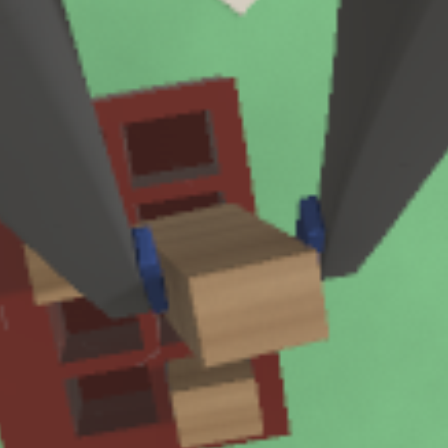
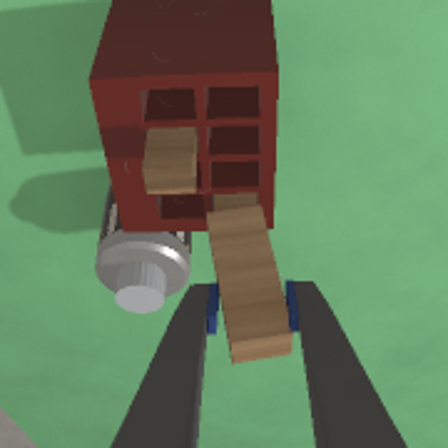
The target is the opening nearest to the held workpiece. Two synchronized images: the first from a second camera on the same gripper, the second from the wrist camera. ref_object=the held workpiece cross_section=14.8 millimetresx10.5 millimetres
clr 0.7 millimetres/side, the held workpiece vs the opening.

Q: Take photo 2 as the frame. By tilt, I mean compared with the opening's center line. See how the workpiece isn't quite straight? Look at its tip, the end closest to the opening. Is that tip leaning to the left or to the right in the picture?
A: Left

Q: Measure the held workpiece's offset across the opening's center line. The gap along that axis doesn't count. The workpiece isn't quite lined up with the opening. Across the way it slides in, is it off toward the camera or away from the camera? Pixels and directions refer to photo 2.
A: toward

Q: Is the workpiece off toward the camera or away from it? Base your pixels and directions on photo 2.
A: toward

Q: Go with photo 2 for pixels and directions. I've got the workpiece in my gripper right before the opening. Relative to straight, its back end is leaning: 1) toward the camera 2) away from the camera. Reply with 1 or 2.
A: 2

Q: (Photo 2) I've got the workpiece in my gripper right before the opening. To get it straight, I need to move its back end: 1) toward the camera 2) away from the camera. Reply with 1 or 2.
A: 1

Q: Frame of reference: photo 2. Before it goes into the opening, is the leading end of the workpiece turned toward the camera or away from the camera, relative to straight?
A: toward
